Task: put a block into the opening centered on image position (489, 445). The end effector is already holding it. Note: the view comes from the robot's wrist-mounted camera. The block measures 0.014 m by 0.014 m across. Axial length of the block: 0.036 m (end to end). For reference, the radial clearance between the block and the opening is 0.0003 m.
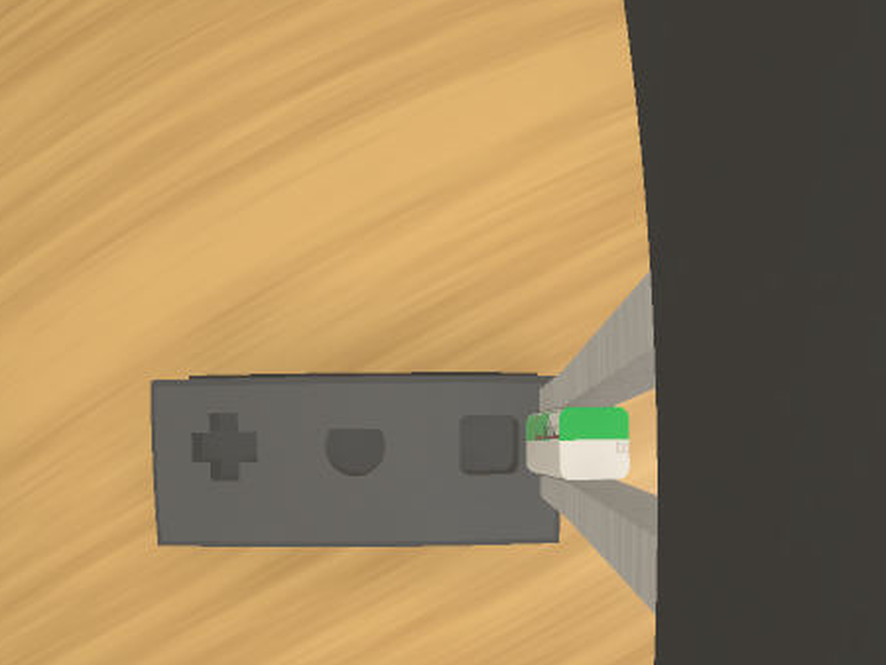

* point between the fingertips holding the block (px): (562, 443)

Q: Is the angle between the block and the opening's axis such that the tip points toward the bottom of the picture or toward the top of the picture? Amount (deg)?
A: down, 5°

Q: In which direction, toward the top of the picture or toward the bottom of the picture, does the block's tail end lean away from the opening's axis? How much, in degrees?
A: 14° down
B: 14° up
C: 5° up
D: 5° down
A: C

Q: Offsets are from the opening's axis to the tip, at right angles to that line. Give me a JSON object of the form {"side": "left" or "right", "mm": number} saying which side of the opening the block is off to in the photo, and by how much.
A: {"side": "right", "mm": 15}

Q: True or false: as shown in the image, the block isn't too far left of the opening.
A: True
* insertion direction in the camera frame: [-0.09, -0.09, 0.99]
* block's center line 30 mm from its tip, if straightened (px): (587, 456)
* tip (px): (554, 442)

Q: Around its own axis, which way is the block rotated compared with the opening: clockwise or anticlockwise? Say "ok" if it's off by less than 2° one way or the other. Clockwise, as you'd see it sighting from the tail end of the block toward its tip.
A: ok
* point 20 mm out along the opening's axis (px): (500, 453)
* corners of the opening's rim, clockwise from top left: (459, 415), (518, 414), (518, 474), (459, 475)
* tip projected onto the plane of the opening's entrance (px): (550, 441)

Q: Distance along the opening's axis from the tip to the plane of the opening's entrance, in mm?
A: Unclear when looking along the axis: probably 0 to 18 mm. A side view would settle it.
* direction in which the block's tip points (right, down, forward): [-0.09, 0.00, 1.00]

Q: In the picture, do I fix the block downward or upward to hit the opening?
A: Fix it downward in the picture.
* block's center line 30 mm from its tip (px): (587, 443)

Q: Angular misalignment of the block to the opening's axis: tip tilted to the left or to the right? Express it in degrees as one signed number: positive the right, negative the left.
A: 0
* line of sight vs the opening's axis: 9°
